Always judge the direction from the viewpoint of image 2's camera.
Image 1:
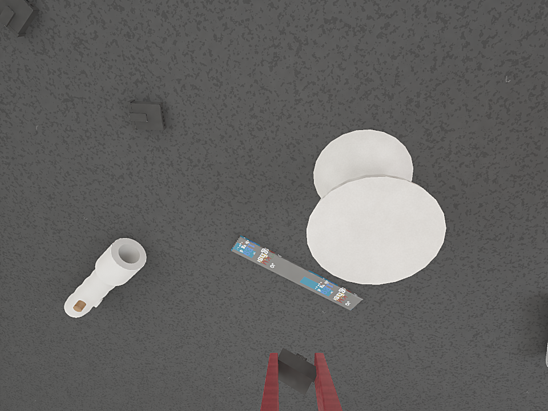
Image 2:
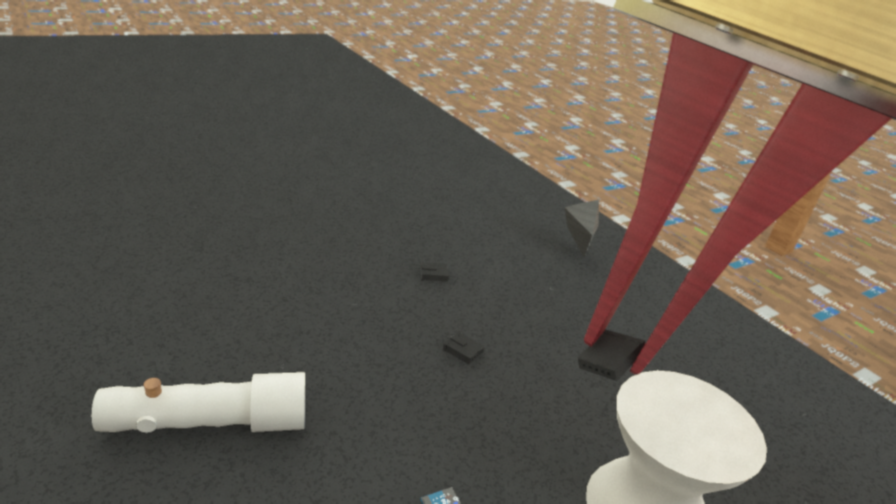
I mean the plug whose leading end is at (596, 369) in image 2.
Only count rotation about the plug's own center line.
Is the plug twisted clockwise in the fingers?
No
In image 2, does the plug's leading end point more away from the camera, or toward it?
Toward
